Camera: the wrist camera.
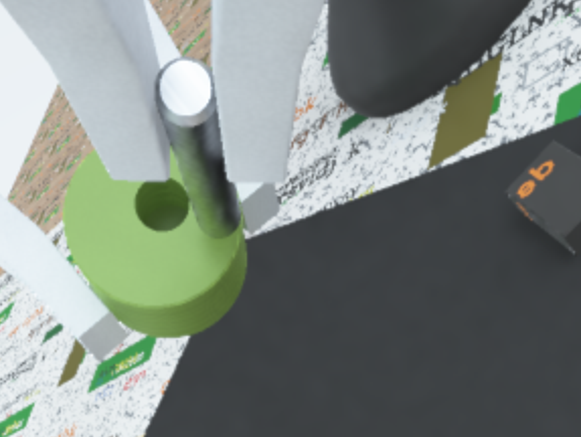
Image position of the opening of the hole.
(161, 204)
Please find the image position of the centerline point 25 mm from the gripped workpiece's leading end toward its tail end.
(207, 172)
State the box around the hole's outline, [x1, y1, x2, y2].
[134, 176, 189, 231]
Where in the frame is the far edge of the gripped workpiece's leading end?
(214, 199)
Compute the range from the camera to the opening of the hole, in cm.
19.9 cm
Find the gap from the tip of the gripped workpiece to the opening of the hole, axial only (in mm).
3.3
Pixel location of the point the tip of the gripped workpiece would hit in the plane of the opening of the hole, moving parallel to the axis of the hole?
(220, 223)
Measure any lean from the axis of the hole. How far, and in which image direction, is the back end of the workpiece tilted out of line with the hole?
2° to the left
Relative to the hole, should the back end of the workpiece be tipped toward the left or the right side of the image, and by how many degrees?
Toward the right side, 2 degrees
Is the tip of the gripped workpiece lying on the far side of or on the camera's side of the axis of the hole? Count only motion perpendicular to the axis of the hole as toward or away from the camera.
Camera's side
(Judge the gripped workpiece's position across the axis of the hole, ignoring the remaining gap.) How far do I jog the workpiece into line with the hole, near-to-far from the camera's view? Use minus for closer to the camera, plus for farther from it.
+7.1 mm
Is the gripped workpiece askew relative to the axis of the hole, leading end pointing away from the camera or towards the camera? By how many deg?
6° away
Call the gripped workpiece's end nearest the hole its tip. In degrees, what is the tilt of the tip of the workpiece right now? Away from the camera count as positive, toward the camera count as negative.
+6°
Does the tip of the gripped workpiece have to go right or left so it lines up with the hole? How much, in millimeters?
11.3 mm left
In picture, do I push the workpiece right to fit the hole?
No
